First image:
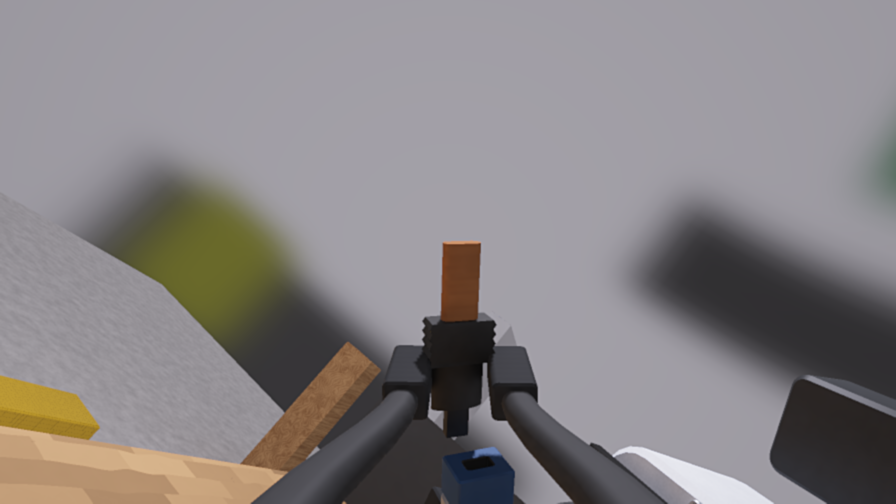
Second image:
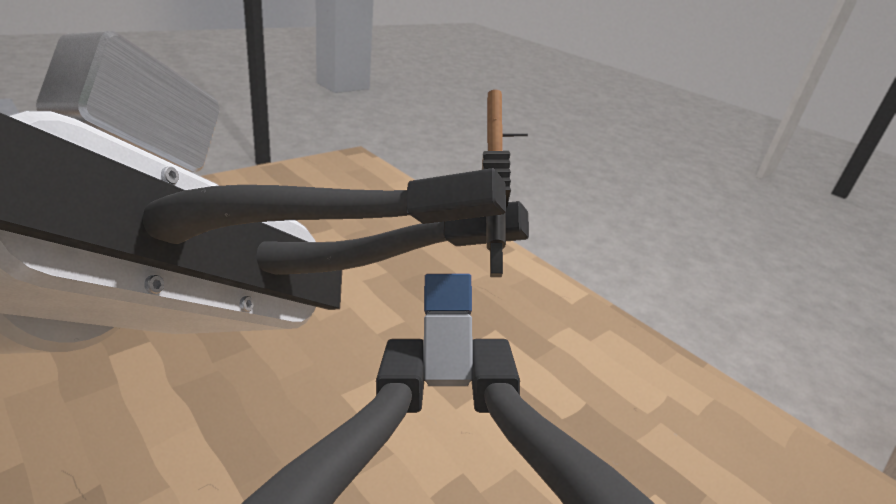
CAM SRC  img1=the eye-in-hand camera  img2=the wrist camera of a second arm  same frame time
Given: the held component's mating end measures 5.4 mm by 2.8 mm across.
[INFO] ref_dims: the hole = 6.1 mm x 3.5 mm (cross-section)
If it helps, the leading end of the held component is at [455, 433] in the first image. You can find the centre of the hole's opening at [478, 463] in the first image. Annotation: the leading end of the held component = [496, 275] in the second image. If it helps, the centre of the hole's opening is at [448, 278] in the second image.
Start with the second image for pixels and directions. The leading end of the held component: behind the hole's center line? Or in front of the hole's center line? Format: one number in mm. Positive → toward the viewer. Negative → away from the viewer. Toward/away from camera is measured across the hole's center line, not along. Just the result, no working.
-1
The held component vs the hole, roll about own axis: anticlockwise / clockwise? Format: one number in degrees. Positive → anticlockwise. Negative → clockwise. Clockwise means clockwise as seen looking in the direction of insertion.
-2
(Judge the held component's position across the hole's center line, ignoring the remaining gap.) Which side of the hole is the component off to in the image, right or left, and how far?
Right, 11 mm
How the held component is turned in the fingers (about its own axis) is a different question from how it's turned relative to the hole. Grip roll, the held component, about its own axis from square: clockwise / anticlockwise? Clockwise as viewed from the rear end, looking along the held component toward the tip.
anticlockwise
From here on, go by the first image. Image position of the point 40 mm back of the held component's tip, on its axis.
[461, 265]
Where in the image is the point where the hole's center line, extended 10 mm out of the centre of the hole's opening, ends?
[480, 419]
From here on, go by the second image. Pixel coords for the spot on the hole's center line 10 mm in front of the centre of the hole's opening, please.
[448, 236]
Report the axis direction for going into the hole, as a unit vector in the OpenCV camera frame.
[0.00, 0.97, -0.22]
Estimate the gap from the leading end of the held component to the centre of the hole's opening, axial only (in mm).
1 mm
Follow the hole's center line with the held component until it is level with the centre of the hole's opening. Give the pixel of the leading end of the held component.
[496, 279]
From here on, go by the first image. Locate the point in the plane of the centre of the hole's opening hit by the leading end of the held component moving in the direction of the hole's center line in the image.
[455, 437]
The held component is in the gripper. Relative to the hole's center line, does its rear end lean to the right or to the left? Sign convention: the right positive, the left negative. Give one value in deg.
0
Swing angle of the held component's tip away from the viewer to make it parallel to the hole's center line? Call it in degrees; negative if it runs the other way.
0
